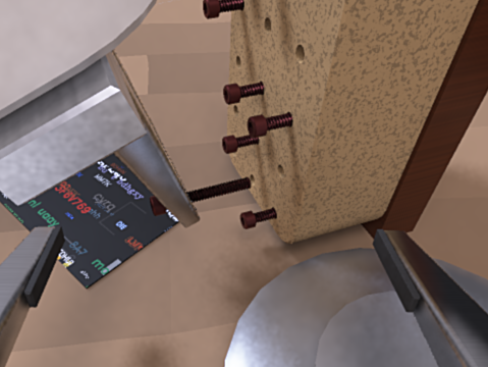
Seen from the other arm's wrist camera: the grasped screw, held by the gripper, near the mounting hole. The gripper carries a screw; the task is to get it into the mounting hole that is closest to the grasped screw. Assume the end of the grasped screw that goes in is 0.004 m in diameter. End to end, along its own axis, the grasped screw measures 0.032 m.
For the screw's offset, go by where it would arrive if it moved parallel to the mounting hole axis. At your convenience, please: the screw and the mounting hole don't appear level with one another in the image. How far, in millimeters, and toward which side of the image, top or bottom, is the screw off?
Toward the bottom, 1.1 mm
